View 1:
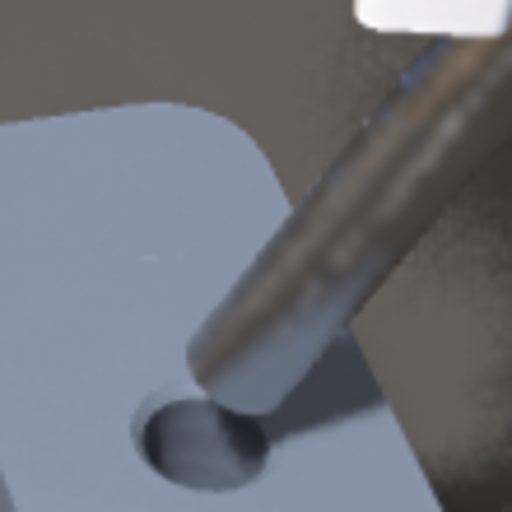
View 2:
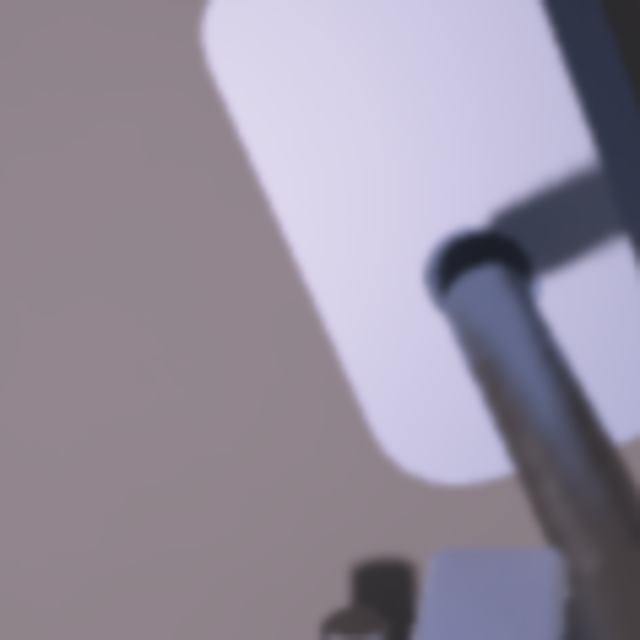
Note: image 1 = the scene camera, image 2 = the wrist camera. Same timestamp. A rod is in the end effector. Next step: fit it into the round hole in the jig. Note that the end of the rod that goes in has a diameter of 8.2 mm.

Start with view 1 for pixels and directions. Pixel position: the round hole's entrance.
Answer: (207, 435)
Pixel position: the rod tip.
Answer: (231, 374)
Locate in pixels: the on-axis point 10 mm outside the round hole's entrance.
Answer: (226, 344)
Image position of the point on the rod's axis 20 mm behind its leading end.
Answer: (368, 209)
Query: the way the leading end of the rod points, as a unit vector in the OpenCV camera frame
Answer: [-0.30, 0.55, 0.78]
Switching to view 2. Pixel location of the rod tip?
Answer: (486, 302)
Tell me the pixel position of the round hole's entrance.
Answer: (483, 278)
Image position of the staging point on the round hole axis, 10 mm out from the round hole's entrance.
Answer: (471, 327)
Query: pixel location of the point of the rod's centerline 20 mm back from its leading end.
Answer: (543, 415)
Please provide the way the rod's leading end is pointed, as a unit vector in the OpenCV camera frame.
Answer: [-0.34, -0.40, 0.85]
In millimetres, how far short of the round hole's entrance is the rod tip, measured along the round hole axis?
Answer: 6.2 mm
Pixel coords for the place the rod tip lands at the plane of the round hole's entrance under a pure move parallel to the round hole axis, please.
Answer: (493, 272)
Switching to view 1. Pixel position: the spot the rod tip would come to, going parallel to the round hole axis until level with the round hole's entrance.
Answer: (219, 430)
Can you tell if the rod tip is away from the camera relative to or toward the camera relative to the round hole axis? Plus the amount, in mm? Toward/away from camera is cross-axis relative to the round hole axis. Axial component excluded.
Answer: 0.8 mm away
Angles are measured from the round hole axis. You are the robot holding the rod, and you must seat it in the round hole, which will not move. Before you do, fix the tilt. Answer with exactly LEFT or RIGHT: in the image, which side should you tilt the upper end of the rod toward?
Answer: LEFT
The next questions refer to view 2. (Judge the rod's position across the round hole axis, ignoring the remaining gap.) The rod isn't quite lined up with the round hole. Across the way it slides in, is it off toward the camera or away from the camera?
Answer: toward
